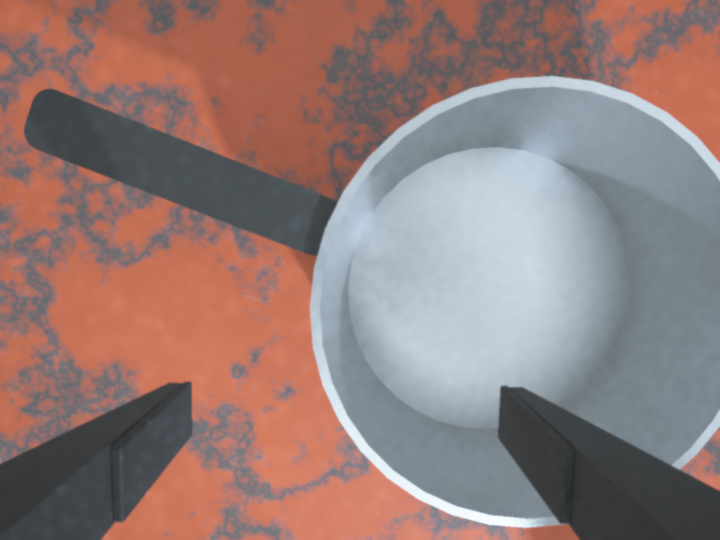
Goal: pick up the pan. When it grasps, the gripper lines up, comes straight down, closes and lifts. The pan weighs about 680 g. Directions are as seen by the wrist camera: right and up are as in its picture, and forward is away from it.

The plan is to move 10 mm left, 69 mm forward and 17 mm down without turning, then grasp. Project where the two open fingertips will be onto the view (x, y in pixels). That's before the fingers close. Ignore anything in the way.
[231, 395] and [429, 397]

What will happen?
It swings in the fingers, since they grip too far from its center of mass.

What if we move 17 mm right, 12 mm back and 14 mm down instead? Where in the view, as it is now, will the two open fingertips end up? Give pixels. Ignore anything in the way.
[237, 475] and [575, 477]

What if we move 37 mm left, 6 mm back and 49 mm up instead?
[54, 241] and [377, 247]

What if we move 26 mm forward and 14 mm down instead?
[221, 424] and [475, 426]

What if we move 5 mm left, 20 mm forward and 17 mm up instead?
[199, 340] and [464, 344]

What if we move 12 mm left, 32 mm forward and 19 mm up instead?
[195, 329] and [438, 333]

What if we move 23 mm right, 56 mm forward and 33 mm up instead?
[297, 287] and [508, 291]

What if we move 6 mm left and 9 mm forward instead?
[186, 398] and [470, 401]

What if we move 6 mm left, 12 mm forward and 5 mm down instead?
[188, 411] and [467, 414]
